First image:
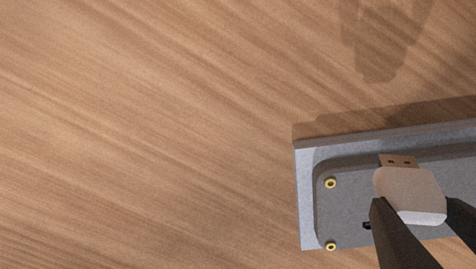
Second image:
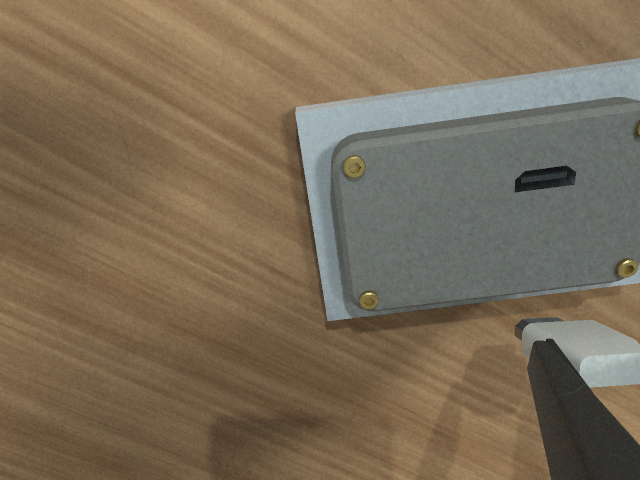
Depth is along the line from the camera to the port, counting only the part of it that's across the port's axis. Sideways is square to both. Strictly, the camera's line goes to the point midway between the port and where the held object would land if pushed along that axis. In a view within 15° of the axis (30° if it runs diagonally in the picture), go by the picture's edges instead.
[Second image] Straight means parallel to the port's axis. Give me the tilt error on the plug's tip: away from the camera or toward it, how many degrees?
Away from the camera, 6.6°
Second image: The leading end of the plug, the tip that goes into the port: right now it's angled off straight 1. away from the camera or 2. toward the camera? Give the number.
1
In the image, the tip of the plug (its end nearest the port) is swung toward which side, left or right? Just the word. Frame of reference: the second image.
left
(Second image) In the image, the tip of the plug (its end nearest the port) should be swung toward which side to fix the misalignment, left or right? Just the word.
right
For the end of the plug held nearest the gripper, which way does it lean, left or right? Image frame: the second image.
right
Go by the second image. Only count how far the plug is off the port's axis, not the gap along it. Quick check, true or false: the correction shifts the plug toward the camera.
True
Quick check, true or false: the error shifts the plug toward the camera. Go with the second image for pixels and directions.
False
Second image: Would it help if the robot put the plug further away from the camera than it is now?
No
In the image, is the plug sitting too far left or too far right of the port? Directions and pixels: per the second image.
Left
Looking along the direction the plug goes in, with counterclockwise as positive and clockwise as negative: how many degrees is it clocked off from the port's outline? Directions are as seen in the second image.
-8.3°
